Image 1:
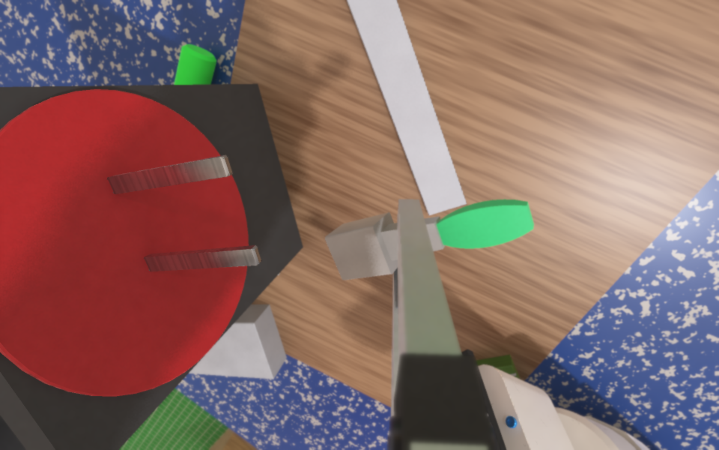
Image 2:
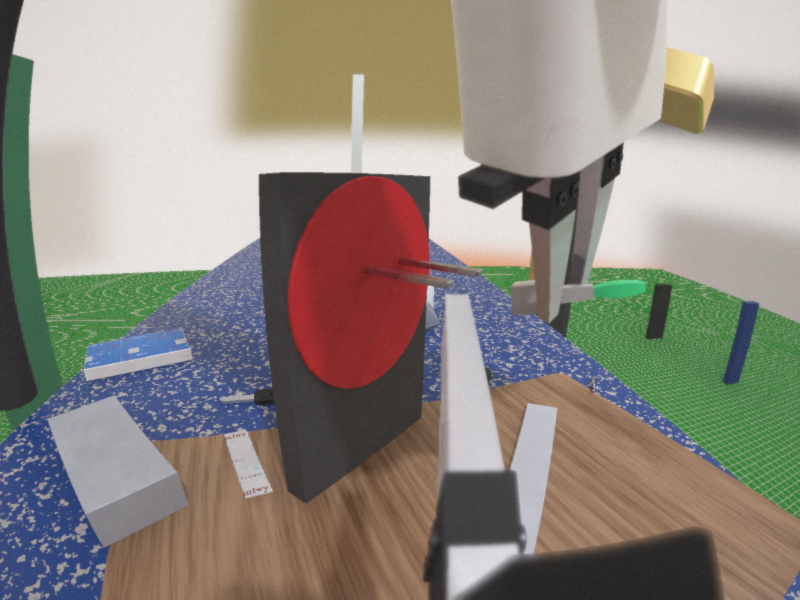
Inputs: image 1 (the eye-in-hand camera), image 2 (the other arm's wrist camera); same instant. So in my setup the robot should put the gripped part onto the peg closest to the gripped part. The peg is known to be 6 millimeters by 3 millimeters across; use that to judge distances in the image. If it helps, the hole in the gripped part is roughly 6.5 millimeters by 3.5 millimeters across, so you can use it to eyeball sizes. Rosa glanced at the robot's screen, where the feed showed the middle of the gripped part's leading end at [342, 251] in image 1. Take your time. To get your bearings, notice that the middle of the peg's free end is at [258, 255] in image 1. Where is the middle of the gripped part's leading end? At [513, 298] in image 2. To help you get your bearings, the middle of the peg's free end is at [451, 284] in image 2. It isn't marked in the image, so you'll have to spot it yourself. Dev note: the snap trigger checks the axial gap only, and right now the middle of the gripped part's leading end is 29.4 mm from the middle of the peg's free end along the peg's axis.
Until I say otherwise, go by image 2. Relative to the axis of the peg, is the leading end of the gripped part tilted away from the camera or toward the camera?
toward
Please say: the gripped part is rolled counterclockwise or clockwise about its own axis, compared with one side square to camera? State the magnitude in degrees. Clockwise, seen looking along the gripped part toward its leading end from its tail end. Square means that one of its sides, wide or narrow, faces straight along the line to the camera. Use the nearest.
10° counterclockwise
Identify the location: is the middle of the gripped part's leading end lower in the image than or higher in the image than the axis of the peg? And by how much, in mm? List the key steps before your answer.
Leading end at [513, 298], peg at [451, 284]
Gap along the axis ≈ 29.4 mm
Pushed straight on, it lands at [449, 286]
Its miss has a component of 2.0 px down in the image
Scale that way ≈ 2.32 px/mm
Offset = 2.0 / 2.32 = 0.9 mm
Answer: 0.9 mm lower
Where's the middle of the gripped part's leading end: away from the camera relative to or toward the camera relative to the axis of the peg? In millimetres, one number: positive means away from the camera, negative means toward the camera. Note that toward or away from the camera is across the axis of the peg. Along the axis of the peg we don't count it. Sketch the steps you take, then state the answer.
Image 2: leading end at [513, 298], peg at [451, 284]
Image 1: leading end at [342, 251], peg at [258, 255]
Let g be the gap along the axis, d the offset away from image 2's camera, and s the offset downward in image 2
s ≈ 0.9 mm
In image 2 it looks 25.8 mm out along the axis: 0.89 g + 0.45 d = 25.8
In image 1 it looks 0.7 mm across the axis (down is positive): -0.99 d - 0.16 s = 0.7
Solving: g = 29.4 mm, d = -0.9 mm
Answer: -0.9
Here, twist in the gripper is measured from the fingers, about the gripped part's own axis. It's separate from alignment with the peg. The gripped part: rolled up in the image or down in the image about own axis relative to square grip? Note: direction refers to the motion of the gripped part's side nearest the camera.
up
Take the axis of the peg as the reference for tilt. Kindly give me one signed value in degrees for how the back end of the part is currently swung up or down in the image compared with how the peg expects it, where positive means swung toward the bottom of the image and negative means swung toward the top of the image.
-16°
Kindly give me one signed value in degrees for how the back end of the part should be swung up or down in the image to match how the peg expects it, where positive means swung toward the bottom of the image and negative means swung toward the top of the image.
+16°
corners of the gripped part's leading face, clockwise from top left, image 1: [323, 237], [343, 223], [359, 263], [342, 281]
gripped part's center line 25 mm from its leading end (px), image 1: [416, 237]
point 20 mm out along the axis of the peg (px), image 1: [313, 251]
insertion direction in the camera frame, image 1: [-0.95, 0.09, 0.30]
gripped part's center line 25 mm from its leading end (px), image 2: [575, 292]
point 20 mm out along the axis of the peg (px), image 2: [493, 292]
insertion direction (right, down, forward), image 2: [-0.82, -0.18, 0.55]
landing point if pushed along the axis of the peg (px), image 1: [260, 257]
